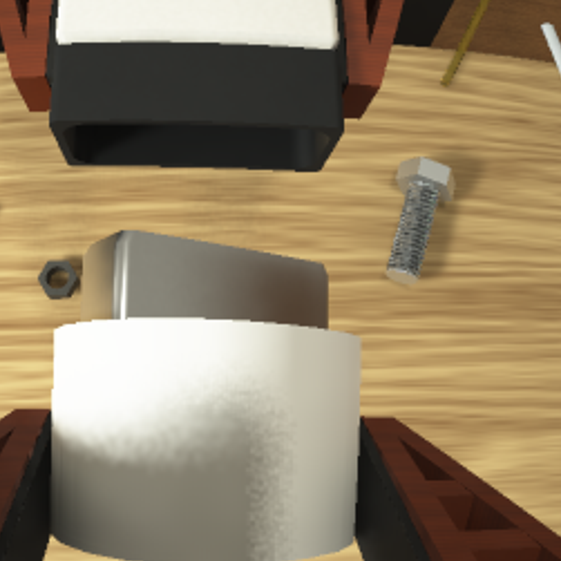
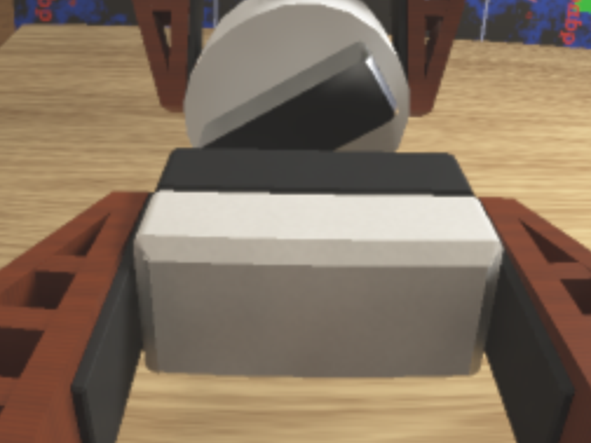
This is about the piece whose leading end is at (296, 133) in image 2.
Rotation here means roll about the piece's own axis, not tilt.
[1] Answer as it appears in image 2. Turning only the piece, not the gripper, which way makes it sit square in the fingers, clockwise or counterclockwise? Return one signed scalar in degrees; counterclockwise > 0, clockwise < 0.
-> -31

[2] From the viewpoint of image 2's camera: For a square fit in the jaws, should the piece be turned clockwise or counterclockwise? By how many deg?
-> 31 deg clockwise

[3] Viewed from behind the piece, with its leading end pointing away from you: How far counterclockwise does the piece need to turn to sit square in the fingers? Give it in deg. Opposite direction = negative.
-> +31
